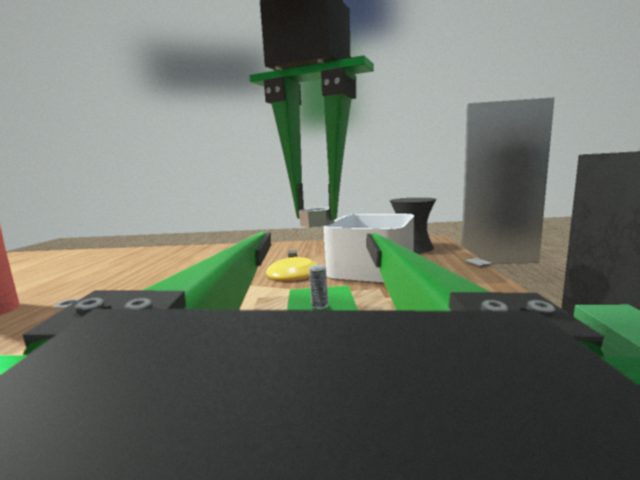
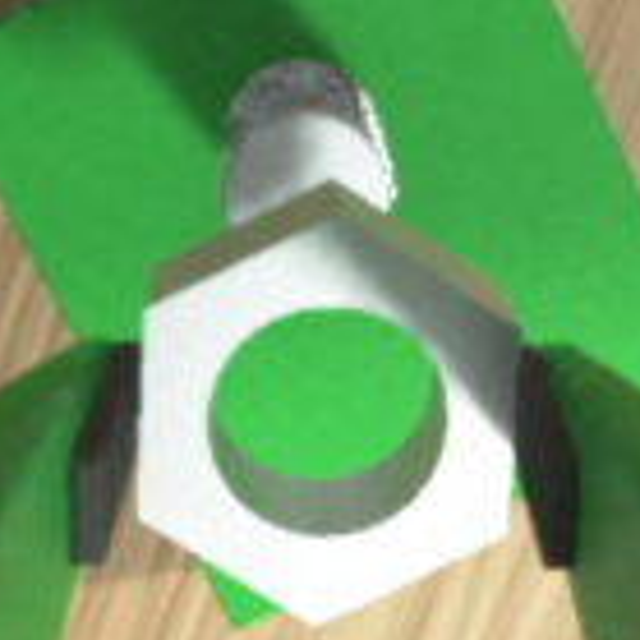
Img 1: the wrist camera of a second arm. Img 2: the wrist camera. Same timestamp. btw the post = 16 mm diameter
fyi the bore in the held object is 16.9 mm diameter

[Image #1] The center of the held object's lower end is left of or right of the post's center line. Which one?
right
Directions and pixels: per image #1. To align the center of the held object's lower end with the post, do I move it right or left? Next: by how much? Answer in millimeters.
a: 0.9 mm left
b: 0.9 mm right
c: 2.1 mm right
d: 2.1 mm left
d
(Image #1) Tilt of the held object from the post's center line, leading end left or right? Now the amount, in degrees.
right, 1°
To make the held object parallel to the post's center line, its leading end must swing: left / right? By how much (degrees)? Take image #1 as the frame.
left, 1°
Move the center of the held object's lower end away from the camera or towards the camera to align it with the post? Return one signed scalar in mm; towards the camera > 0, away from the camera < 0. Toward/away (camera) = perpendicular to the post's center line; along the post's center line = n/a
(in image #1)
5.6
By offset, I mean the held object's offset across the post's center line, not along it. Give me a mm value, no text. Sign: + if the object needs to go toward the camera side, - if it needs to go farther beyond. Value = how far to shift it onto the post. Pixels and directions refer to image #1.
5.6
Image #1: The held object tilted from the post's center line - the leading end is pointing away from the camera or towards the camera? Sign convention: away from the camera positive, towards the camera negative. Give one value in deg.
-1
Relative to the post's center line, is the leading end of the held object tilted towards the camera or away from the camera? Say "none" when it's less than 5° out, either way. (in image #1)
none
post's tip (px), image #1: [317, 267]
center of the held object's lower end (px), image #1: [317, 224]
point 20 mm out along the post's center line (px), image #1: [316, 244]
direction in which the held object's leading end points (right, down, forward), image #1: [0.08, 0.97, 0.21]
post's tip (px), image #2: [306, 197]
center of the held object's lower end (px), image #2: [319, 371]
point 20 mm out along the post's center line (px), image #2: [309, 245]
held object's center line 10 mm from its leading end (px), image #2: [326, 409]
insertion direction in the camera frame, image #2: [-0.04, -0.29, 0.96]
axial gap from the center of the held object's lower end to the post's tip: 36.4 mm
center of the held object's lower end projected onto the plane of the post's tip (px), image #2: [312, 263]
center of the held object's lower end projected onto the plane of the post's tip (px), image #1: [319, 265]
